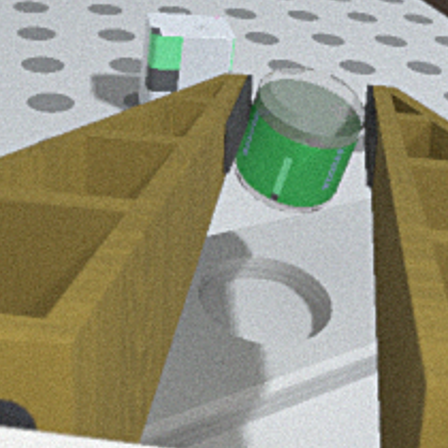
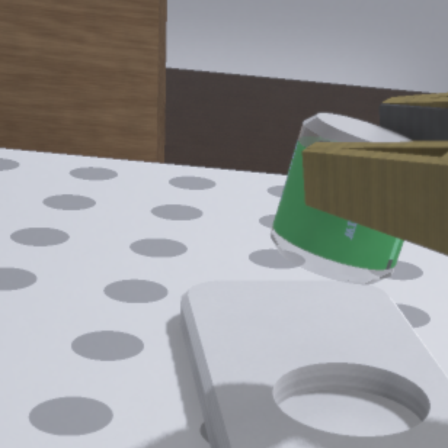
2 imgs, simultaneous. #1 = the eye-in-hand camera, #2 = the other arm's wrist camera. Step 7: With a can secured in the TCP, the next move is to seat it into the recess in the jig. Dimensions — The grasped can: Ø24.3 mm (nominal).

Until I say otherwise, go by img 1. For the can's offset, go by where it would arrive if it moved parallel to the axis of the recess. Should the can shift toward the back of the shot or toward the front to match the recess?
Toward the front
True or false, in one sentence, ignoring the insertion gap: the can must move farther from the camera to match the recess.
False, it must not move farther from the camera.
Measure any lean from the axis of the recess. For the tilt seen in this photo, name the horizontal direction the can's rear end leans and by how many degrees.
Right, 8°
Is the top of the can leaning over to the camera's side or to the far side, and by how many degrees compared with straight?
To the camera's side, 10 degrees.
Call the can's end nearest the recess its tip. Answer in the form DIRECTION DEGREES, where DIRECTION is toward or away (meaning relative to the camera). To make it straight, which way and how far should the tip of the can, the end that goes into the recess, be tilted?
toward 10
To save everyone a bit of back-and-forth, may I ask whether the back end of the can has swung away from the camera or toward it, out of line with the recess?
Toward
